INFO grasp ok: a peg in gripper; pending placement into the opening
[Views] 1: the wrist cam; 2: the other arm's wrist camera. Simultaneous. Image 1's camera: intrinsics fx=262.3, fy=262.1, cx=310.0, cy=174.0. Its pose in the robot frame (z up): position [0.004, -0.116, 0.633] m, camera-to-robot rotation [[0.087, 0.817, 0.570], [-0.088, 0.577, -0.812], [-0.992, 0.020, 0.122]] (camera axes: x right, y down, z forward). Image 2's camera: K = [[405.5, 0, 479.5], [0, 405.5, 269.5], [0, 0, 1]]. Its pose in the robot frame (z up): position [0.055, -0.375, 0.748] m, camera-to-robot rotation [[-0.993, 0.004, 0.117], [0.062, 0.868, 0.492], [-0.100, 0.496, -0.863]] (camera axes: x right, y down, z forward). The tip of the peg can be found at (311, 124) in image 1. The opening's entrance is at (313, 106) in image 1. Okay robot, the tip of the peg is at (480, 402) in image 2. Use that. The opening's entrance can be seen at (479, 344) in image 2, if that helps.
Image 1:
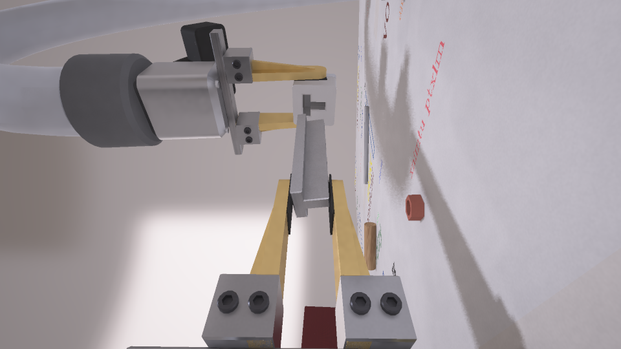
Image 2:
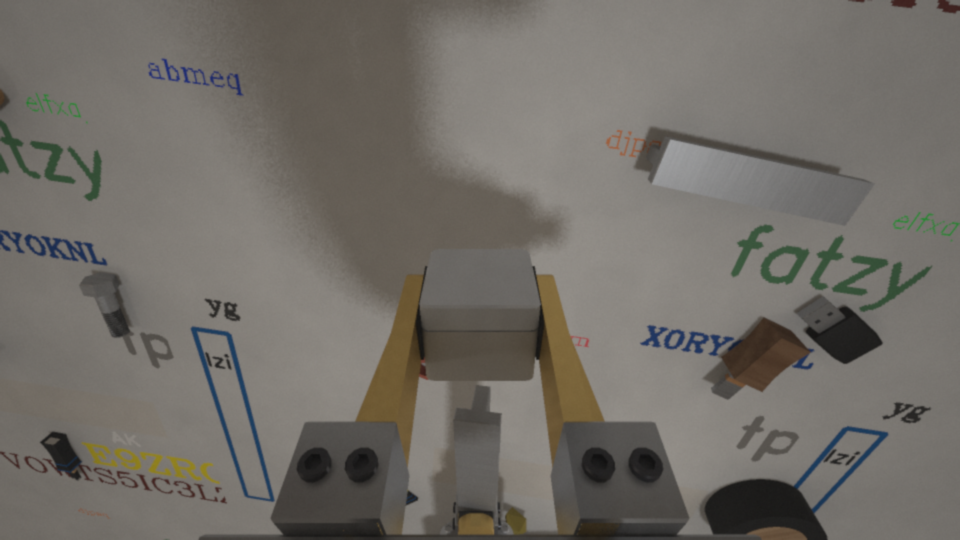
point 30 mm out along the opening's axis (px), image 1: (311, 126)
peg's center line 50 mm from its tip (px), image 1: (311, 174)
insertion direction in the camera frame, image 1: [0.06, -0.63, 0.78]
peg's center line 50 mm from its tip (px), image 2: (479, 481)
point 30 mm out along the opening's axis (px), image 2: (479, 410)
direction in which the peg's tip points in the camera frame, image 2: [0.00, -0.83, -0.56]
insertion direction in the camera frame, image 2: [0.00, -0.86, -0.52]
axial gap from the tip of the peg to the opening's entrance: 26 mm
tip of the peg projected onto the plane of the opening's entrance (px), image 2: (480, 343)
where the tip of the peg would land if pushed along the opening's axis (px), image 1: (314, 106)

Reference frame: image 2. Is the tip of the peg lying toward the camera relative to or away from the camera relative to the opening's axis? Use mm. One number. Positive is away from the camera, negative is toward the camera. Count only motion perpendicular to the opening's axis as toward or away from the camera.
0

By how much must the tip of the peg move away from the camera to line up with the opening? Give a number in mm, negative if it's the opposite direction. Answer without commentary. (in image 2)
0

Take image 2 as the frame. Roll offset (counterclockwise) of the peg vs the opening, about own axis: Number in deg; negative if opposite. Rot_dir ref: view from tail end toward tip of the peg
8.4

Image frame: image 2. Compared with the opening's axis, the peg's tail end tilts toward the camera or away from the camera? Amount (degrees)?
away, 3.1 deg
